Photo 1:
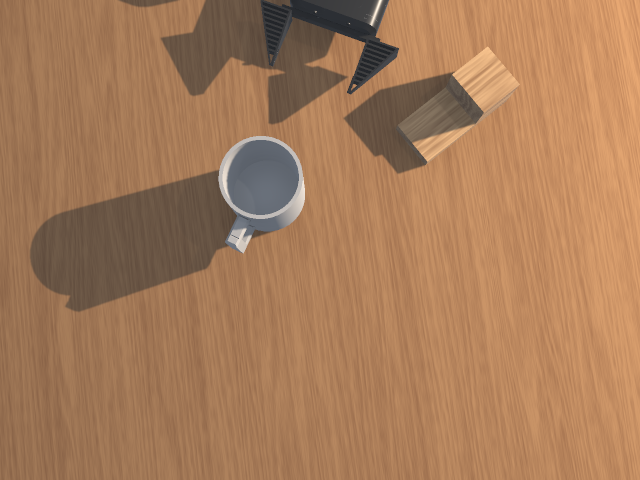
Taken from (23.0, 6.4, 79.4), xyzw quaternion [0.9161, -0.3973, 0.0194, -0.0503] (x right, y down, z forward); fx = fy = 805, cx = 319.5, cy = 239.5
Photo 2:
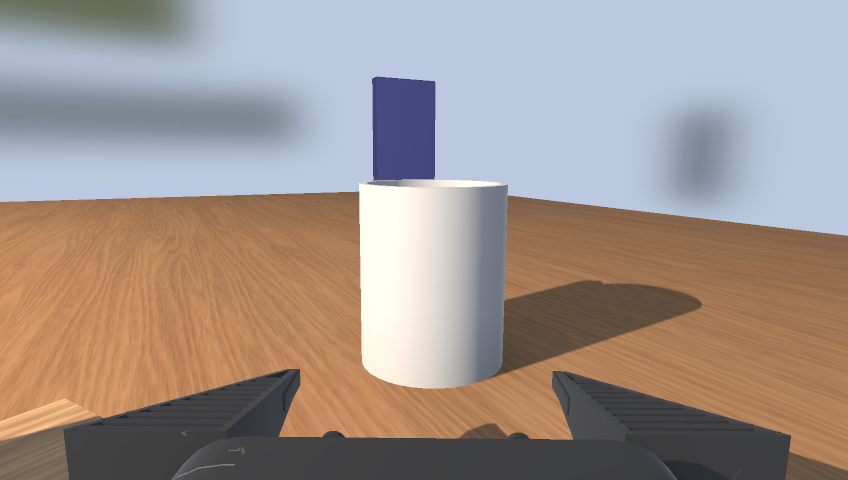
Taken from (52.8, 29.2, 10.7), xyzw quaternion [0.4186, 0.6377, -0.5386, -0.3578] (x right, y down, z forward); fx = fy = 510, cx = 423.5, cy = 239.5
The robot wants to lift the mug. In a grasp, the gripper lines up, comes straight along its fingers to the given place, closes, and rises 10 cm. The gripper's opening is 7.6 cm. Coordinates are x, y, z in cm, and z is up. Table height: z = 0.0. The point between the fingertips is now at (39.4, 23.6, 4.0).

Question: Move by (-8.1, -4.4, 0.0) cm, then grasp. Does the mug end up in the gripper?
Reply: No

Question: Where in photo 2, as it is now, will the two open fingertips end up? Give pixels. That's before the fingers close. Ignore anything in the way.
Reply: (327, 295) and (486, 296)

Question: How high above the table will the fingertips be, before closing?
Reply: 4.0 cm

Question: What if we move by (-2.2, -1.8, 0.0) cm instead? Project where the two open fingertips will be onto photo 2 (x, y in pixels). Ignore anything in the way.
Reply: (297, 344) and (511, 346)
